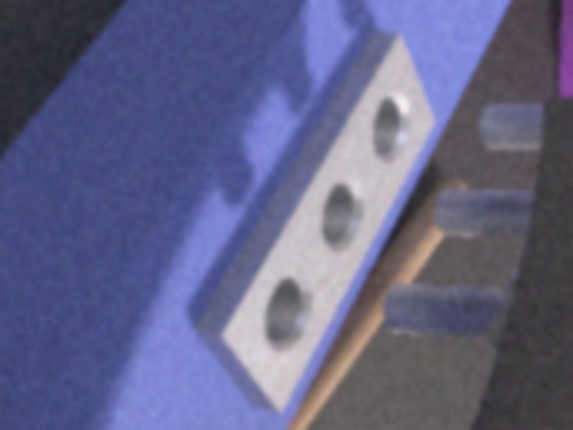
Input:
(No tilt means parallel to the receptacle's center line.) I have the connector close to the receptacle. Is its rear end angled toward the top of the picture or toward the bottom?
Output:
Top
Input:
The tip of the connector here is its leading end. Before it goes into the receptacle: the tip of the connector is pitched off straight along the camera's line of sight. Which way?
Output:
Away from the lens
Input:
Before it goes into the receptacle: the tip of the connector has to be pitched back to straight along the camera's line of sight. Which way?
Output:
Toward the lens
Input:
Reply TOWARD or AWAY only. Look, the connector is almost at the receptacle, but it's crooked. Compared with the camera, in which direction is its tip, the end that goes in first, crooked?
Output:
AWAY
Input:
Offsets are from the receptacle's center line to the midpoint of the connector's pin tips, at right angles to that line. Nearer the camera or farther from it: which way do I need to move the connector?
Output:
Nearer the camera.
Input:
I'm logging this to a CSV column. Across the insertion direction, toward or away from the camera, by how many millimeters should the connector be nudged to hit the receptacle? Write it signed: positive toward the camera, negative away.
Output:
1.2
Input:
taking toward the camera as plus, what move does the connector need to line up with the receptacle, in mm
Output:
+1.2 mm
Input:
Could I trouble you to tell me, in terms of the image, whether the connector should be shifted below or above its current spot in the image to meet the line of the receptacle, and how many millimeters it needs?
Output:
Below, 2.1 mm
